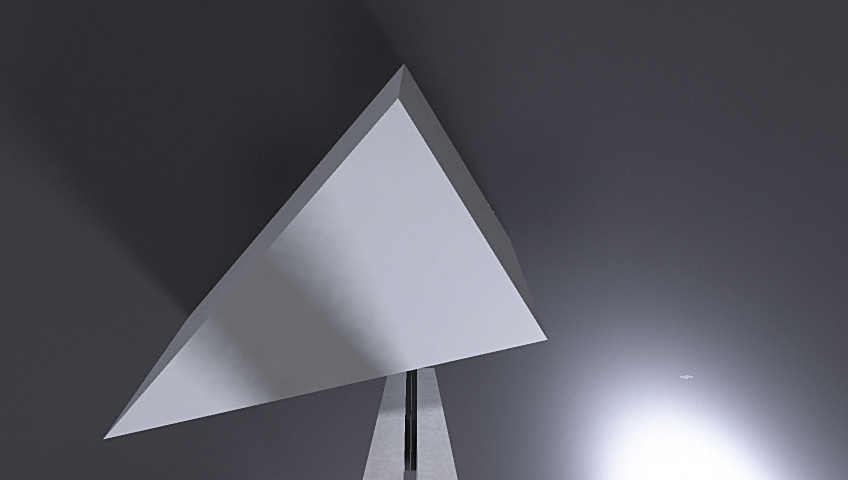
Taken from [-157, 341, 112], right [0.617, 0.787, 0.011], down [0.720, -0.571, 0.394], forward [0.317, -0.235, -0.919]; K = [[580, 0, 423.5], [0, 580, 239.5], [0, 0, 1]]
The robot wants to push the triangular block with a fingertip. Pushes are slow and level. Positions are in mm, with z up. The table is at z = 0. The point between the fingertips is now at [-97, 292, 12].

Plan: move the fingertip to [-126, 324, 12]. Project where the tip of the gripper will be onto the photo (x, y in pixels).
[448, 199]

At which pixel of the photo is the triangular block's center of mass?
[353, 252]

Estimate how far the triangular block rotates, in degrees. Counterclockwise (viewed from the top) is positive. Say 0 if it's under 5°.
38

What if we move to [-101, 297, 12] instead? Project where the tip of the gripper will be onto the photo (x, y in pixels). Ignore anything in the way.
[415, 364]
